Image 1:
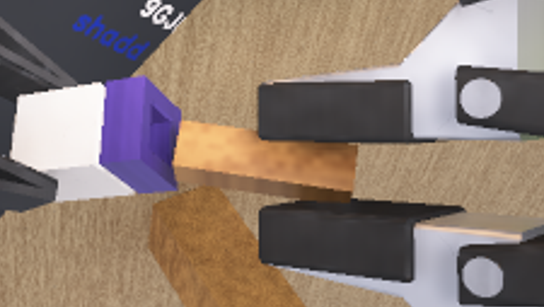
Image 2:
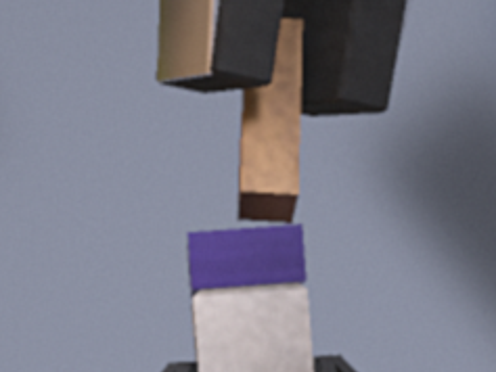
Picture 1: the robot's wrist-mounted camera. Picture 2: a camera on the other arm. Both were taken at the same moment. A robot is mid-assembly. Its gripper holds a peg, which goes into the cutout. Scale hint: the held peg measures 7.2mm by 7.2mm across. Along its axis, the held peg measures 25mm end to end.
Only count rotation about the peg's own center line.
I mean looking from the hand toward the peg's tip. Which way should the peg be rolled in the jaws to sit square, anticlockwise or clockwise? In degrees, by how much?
anticlockwise, 24 degrees
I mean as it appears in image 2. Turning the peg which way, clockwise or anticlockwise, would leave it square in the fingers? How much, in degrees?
clockwise, 24 degrees
